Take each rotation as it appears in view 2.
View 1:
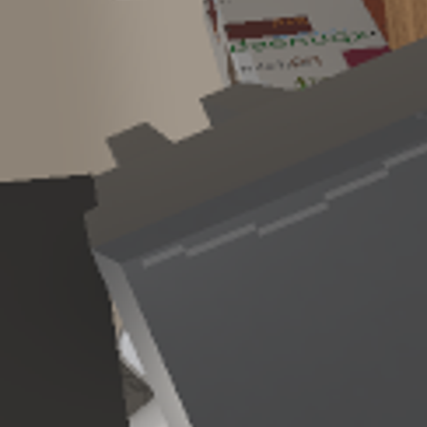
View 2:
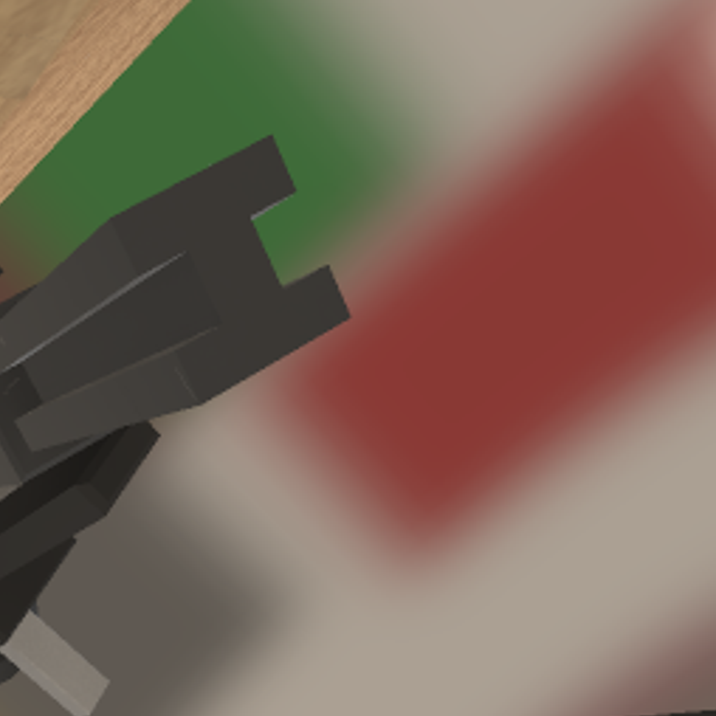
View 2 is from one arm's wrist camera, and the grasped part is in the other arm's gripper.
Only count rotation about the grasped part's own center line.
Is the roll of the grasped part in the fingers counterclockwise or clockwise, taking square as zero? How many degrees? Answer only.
18 degrees clockwise
